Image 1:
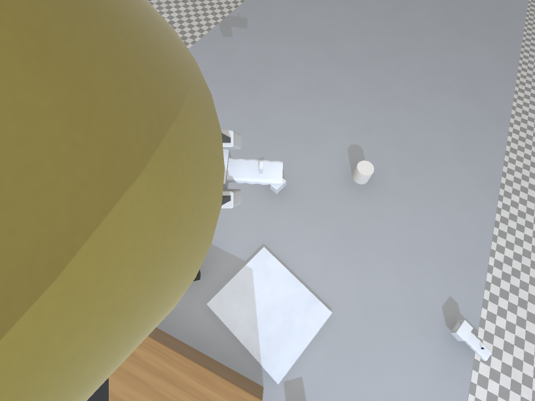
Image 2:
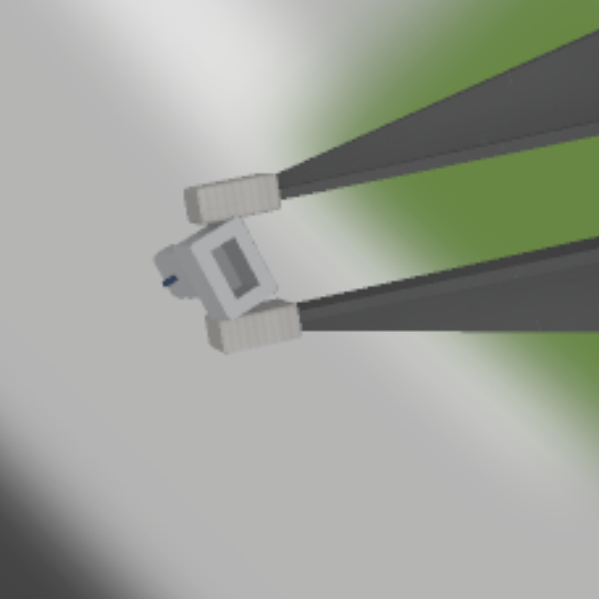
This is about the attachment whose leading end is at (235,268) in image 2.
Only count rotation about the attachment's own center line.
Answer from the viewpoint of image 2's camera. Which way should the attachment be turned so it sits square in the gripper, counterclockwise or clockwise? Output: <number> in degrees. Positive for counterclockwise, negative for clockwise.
-18
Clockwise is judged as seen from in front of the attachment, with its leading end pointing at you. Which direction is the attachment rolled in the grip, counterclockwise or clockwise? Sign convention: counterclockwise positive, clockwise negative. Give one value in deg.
18
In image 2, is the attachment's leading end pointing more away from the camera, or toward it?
toward
